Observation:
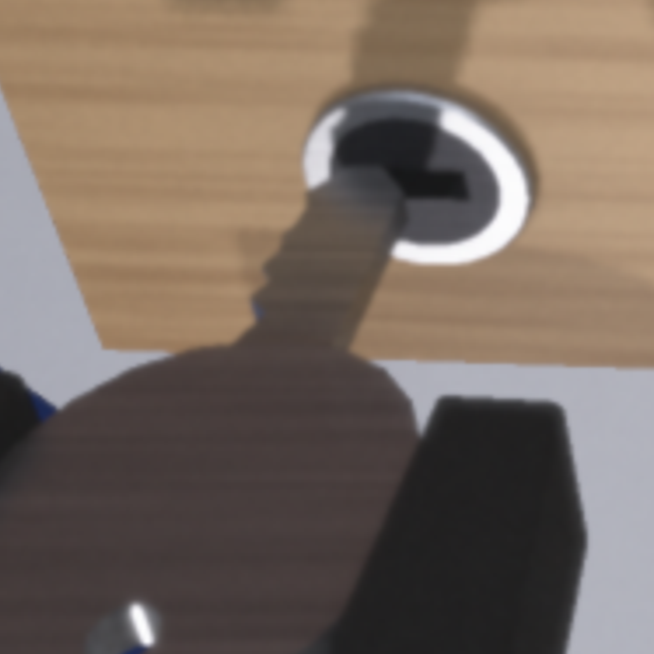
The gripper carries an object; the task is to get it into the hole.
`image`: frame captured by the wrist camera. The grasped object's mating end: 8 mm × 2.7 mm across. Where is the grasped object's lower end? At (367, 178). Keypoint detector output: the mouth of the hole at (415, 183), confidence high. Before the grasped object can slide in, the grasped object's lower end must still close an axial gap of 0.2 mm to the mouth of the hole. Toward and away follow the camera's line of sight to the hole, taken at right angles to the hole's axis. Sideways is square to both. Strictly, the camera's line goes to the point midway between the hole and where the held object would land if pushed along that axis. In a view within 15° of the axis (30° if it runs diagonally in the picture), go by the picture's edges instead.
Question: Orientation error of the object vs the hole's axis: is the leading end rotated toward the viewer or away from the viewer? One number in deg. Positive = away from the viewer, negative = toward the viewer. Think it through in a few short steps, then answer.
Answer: If it were straight, the object would be seen about 49° from end-on
It's seen about 47° from end-on
Its back end leans 49 - 47 = 2° toward the viewer, so its leading end points away from the viewer
So: +2

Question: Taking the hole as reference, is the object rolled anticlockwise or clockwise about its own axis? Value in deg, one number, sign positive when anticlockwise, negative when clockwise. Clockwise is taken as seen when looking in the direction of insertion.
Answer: -2

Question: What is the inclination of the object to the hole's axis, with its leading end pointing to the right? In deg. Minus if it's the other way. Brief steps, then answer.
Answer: Leading end at (367, 178)
30 mm back along its center line: (205, 503)
If it were straight, that would be at (175, 505)
The difference has a component of 25.6 px to the right
At about 15.93 px/mm, that's 25.6 / 15.93 = 1.6 mm
Its back end leans asin(1.6 / 30) = 3° that way, so its leading end points to the left
So: -3

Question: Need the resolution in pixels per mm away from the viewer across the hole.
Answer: 8.8

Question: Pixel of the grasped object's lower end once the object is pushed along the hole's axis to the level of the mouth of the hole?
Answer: (369, 176)

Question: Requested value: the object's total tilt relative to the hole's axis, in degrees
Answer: 4°

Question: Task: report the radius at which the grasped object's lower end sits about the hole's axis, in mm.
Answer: 3.7 mm
